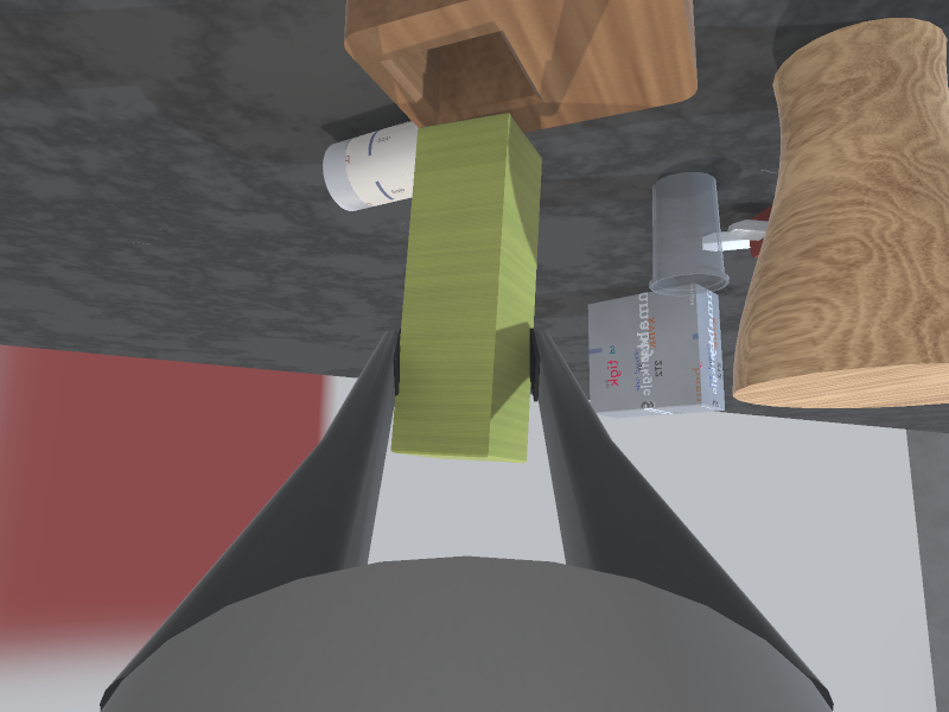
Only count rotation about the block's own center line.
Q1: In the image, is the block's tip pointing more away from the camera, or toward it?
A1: away
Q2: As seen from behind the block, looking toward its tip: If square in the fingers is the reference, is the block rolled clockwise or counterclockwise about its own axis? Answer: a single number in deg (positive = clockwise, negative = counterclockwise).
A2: -25
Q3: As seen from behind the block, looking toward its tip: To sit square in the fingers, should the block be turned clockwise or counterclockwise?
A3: clockwise
